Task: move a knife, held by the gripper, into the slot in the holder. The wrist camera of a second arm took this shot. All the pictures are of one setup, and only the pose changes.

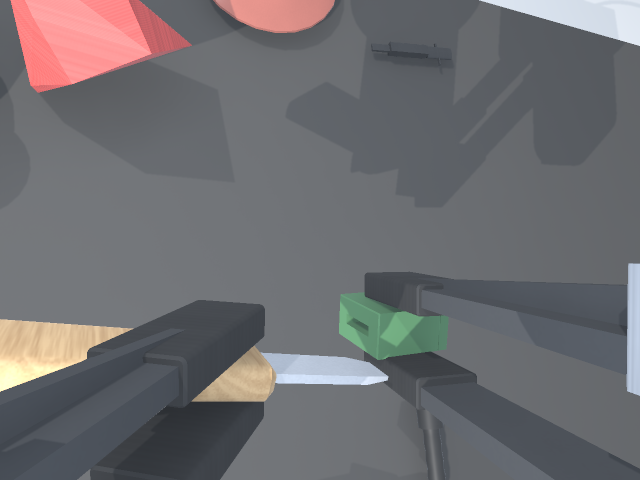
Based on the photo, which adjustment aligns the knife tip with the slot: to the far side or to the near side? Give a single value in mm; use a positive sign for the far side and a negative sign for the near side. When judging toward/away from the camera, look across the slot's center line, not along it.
11
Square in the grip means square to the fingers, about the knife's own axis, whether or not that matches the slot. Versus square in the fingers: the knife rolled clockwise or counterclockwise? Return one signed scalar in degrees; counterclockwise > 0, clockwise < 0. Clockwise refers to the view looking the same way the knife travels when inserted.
-4
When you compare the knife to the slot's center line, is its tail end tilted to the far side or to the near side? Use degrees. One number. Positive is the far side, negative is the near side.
-7
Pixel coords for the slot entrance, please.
(356, 324)
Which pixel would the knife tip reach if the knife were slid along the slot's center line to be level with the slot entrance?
(383, 370)

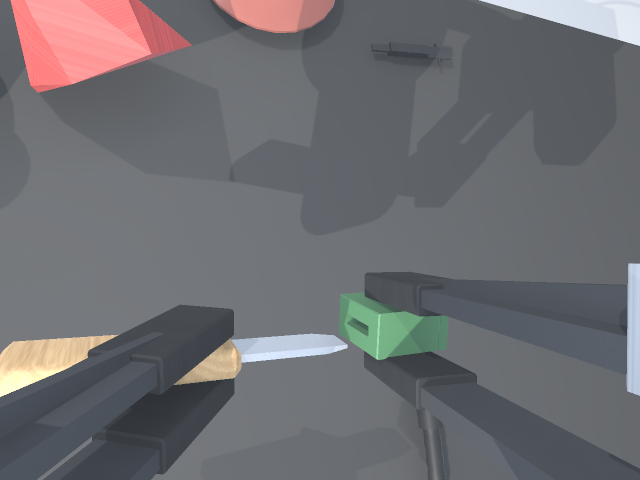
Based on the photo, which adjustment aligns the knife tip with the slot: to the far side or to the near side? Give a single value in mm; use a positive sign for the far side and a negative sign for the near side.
-9
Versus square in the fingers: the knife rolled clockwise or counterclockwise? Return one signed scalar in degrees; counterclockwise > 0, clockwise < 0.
0
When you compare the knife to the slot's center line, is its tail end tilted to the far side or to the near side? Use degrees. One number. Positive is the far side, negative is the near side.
-1
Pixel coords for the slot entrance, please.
(356, 324)
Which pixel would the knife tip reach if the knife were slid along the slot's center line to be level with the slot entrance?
(345, 340)

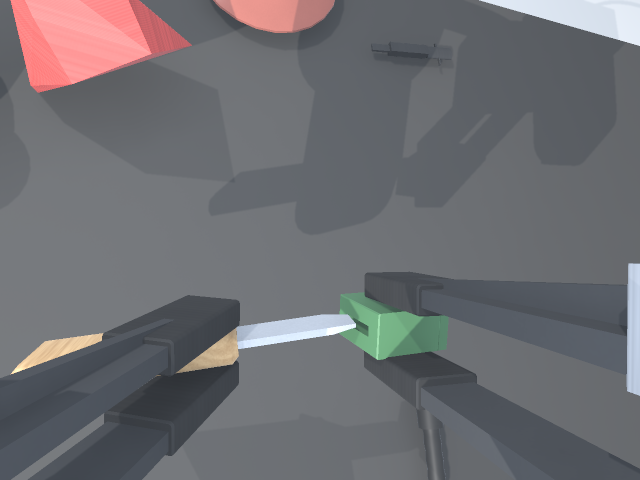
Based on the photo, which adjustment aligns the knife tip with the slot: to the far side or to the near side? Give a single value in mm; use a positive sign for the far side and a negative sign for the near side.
-1
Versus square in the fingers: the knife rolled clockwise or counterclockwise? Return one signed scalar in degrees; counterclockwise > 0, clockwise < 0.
-1
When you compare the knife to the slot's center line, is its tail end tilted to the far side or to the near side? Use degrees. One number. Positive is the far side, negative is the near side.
15
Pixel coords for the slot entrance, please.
(356, 324)
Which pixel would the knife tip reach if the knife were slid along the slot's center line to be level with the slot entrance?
(355, 320)

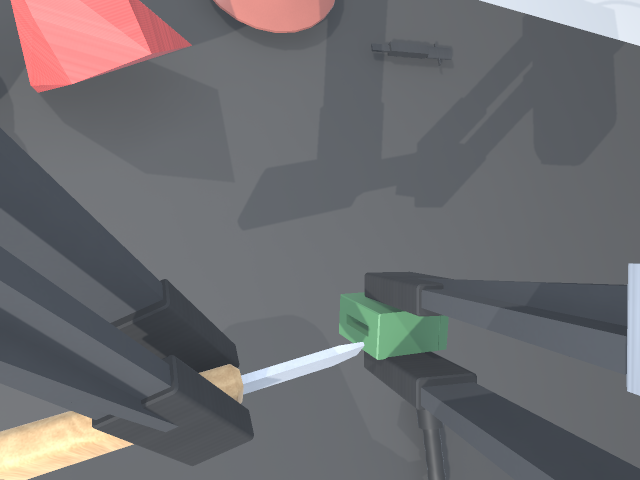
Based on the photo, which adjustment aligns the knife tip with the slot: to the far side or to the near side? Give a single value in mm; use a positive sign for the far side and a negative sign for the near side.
6
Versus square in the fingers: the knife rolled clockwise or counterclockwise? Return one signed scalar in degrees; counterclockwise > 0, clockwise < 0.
-14
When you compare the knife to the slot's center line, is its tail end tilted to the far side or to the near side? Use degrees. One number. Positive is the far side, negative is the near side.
9
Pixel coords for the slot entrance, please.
(356, 324)
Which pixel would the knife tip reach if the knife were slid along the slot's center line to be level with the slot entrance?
(370, 347)

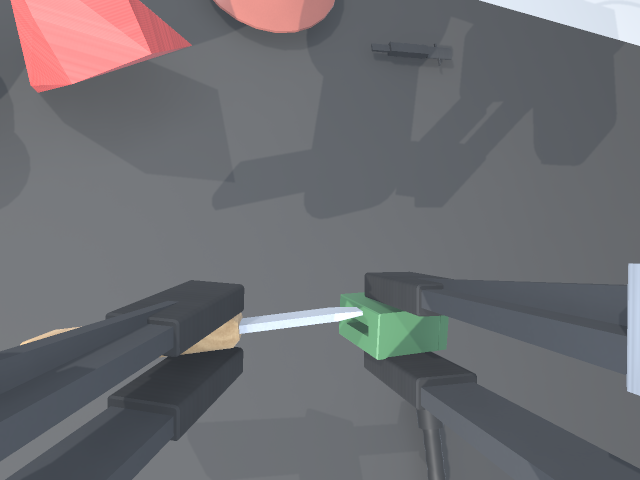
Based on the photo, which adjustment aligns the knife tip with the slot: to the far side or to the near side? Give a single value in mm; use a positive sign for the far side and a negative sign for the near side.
6
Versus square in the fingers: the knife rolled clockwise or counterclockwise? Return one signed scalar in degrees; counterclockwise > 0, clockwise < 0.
8
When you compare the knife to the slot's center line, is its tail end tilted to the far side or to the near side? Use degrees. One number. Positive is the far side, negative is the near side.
19
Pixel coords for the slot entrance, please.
(356, 324)
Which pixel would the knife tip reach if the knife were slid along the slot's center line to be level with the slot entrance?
(364, 310)

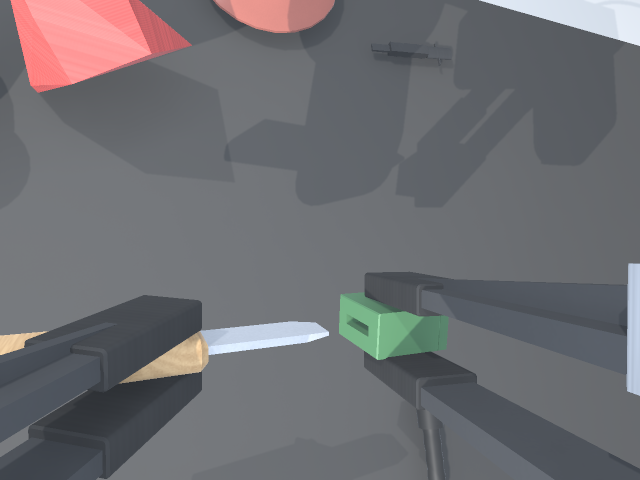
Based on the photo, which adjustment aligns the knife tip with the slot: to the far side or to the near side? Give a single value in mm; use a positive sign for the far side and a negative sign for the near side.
0
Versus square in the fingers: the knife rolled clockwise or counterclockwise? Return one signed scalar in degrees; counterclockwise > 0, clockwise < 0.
0
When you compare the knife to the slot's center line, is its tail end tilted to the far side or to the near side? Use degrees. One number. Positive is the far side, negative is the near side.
0
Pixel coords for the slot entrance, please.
(356, 324)
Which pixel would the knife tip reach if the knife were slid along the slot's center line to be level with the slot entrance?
(356, 324)

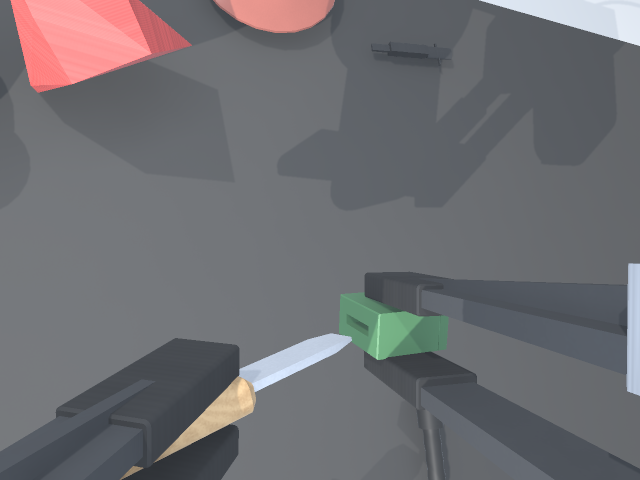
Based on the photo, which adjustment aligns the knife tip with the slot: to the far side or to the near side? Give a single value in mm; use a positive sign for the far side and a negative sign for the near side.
2
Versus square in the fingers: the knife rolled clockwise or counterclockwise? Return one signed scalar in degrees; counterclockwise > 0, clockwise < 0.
10
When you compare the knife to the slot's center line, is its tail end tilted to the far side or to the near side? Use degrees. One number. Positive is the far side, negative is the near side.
-10
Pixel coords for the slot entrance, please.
(356, 324)
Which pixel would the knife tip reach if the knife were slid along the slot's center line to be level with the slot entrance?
(361, 334)

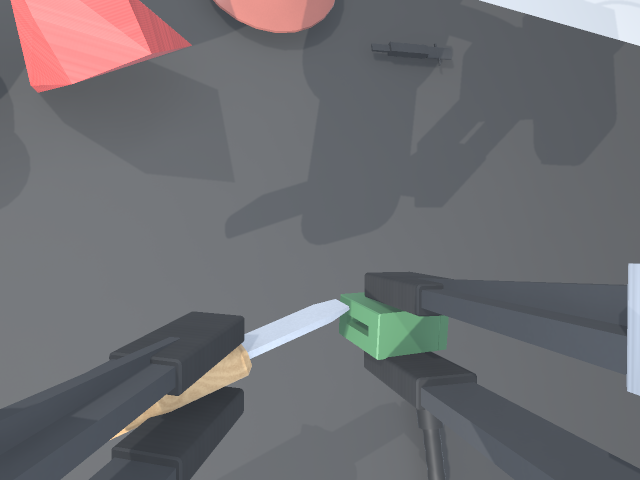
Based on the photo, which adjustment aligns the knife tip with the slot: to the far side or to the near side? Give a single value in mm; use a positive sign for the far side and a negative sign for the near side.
-8
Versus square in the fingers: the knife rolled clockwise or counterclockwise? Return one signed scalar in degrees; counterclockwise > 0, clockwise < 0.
-2
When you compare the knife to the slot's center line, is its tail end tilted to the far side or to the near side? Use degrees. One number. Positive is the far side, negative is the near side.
6
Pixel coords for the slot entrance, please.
(356, 324)
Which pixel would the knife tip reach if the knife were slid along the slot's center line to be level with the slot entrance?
(343, 303)
